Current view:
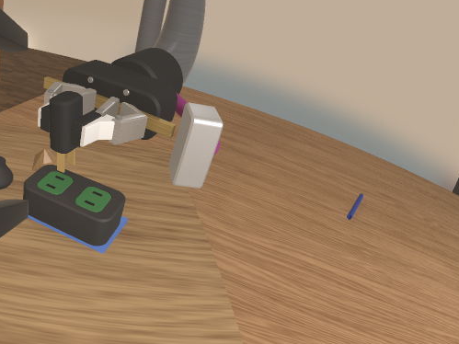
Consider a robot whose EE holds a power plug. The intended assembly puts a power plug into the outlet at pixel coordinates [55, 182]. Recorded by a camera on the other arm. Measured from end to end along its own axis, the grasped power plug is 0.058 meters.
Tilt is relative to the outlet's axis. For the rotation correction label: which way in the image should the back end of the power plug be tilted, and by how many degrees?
Right, 5°
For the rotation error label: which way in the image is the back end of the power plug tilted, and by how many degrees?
Left, 5°
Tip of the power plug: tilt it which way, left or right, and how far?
5° to the left
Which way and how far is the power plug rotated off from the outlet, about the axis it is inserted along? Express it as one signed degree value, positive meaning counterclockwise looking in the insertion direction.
-8°
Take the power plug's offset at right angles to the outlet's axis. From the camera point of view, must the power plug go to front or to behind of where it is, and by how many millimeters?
To front, 14.0 mm
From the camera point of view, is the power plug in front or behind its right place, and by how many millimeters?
Behind, 14.0 mm
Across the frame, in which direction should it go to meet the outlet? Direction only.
left
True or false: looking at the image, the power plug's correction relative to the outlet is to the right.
False
